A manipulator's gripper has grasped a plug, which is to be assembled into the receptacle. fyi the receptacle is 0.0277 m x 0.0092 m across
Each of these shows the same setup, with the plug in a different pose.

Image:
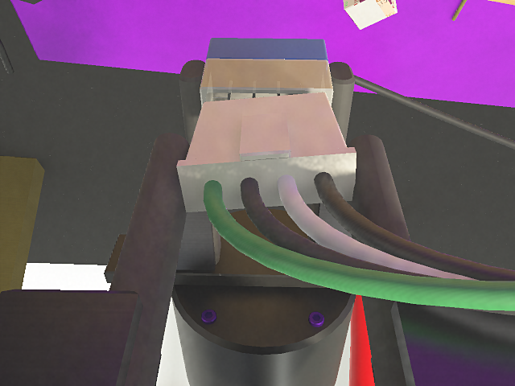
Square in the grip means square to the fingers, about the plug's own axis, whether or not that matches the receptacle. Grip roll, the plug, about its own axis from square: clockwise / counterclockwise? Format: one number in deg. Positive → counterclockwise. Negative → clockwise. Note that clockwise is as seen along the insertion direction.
5
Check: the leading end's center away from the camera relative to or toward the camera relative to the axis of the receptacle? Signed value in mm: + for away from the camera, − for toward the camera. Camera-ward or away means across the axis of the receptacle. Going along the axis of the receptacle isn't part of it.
-2
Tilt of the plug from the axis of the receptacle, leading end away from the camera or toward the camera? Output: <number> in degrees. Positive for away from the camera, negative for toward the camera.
15
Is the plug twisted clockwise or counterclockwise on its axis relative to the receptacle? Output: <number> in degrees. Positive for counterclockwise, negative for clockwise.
5
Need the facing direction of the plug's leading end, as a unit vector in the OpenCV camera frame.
[0.00, -0.53, 0.85]

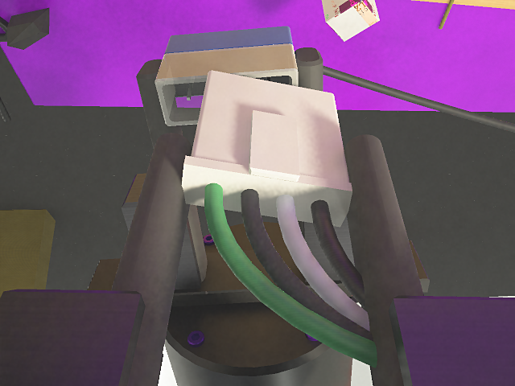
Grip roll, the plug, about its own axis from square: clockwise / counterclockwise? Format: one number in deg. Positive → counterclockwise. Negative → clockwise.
-12
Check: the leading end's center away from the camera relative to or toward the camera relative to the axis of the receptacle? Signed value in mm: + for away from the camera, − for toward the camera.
-1
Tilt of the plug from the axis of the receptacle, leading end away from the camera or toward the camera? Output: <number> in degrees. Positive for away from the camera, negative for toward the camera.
-3
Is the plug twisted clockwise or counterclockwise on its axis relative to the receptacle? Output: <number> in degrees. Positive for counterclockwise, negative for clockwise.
-16
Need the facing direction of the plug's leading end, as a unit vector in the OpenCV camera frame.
[0.02, -0.71, 0.70]

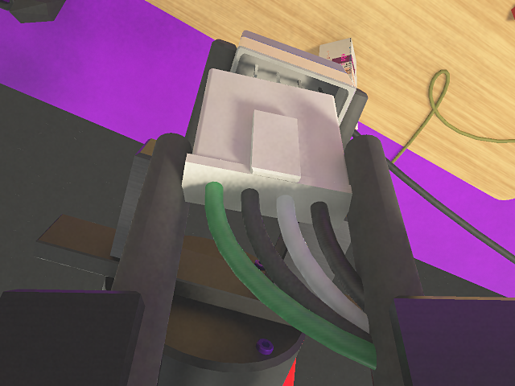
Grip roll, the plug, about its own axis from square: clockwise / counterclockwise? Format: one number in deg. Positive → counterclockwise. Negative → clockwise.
-14
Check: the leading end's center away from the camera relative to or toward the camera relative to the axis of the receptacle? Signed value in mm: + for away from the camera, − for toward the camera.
-2
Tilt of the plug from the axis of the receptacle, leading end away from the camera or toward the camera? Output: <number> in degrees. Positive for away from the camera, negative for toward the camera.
-16
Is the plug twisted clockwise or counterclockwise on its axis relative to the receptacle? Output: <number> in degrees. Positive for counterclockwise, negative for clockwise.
5
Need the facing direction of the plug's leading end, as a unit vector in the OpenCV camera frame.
[0.02, -0.71, 0.70]

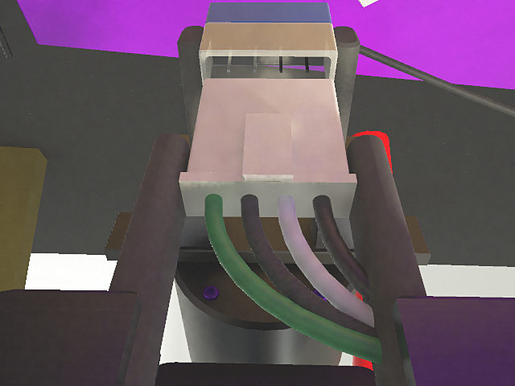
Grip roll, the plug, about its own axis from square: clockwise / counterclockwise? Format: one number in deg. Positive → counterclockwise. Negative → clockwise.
0
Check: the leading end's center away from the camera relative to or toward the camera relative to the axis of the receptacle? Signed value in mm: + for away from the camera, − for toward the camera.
0
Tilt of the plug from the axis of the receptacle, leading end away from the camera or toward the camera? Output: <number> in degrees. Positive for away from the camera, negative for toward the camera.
0
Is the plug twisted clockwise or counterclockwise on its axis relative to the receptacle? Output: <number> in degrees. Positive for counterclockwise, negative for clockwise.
0
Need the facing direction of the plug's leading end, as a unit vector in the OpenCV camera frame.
[0.02, -0.74, 0.67]

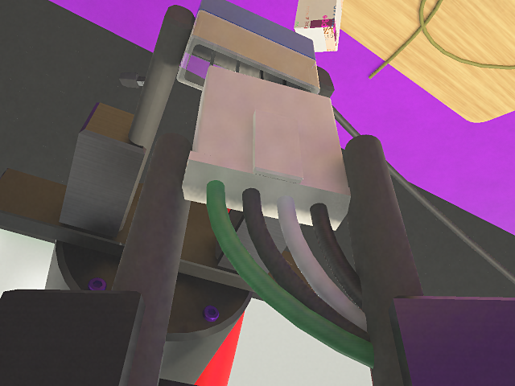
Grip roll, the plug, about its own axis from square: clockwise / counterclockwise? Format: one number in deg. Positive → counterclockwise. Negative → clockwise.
-18
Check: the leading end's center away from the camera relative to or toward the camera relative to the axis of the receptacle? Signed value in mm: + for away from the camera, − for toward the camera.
0
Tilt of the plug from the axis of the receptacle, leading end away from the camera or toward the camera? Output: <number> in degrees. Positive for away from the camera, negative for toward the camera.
0
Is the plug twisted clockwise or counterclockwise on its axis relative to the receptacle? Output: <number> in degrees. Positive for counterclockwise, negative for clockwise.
7
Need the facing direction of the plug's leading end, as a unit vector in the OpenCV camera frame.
[0.00, -0.71, 0.70]

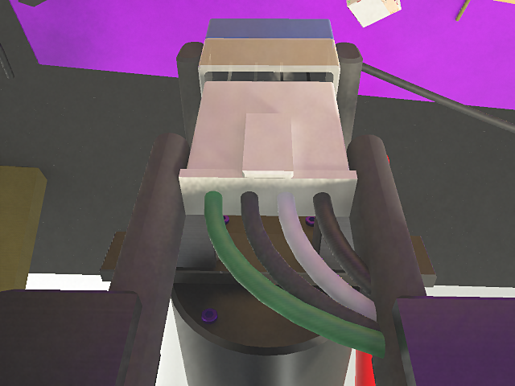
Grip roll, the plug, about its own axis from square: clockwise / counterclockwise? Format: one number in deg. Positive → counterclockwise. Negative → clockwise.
0
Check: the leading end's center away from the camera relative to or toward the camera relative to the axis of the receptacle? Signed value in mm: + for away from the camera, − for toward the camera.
0
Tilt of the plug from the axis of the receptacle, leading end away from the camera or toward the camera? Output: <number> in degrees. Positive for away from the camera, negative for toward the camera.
0
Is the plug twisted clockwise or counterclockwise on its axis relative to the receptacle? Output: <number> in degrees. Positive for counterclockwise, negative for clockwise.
0
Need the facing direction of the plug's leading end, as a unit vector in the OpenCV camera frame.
[0.02, -0.71, 0.70]
